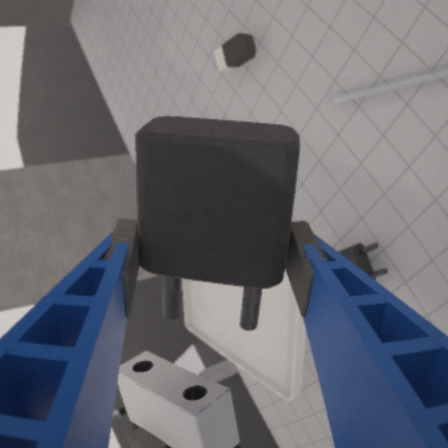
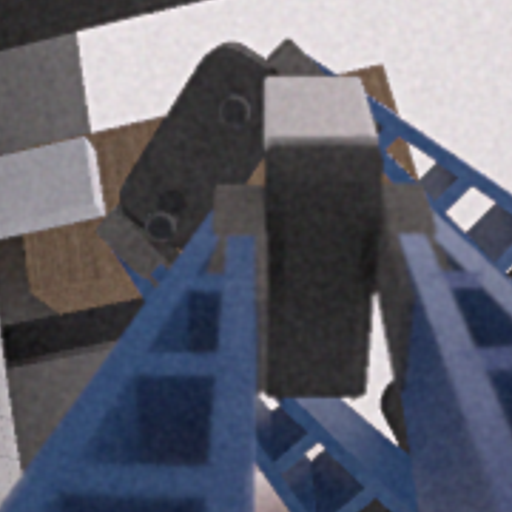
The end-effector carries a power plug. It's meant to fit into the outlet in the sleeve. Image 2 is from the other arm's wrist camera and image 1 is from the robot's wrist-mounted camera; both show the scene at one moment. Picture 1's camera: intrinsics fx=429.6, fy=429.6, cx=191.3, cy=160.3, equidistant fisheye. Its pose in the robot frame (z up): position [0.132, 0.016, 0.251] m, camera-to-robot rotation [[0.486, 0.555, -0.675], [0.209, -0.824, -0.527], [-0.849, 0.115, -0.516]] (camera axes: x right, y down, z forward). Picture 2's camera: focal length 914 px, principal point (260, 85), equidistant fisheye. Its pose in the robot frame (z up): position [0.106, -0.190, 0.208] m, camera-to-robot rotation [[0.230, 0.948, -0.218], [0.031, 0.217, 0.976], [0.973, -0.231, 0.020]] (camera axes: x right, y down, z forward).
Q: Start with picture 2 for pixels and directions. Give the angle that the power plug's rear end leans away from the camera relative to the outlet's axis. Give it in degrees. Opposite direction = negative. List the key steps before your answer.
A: Tip at (196, 170)
30 mm back along its center line: (209, 139)
If it were straight, that would be at (208, 90)
The difference has a component of 46.7 px away from the camera
At about 5.54 px/mm, that's 46.7 / 5.54 = 8.4 mm
Its rear end leans asin(8.4 / 30) = 16° that way, so its tip points towards the camera
So: 16

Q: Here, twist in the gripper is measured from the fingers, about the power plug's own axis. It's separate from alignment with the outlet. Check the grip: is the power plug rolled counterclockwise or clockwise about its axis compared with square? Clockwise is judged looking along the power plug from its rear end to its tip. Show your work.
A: Across its tip, its midline runs from (183, 162) to (209, 178)
Square in the fingers, that would run from (185, 159) to (207, 181)
So it's rolled about 13° clockwise
So: clockwise

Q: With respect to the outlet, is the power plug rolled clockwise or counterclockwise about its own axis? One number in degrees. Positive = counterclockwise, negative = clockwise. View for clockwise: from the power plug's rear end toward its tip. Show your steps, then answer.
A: Across its tip, its midline runs from (183, 162) to (209, 178)
Matched to the outlet, that would run from (181, 170) to (212, 170)
So it's rolled about 33° counterclockwise
So: 33

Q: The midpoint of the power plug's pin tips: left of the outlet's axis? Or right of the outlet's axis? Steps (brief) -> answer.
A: Tip at (196, 170), outlet at (310, 189)
Gap along the axis ≈ 9.4 mm
Pushed straight in, it lands at (192, 203)
Its miss has a component of 117.6 px left
Scale that way ≈ 7.99 px/mm
Offset = 117.6 / 7.99 = 14.7 mm
So: left

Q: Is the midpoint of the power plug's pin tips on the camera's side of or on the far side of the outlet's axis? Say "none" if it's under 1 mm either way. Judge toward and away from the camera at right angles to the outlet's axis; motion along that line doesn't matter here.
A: far side

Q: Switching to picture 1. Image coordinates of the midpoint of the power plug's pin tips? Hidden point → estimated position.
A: (209, 321)

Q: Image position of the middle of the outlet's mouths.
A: (167, 379)

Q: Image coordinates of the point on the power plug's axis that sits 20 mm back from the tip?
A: (213, 252)

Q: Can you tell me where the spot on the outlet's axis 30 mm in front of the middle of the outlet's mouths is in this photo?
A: (139, 265)

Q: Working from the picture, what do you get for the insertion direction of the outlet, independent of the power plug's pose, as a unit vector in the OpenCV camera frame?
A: [0.18, 0.98, 0.13]

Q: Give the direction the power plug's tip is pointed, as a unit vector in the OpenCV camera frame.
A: [-0.02, 0.94, 0.33]

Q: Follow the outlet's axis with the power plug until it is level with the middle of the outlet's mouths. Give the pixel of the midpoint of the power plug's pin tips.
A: (215, 352)
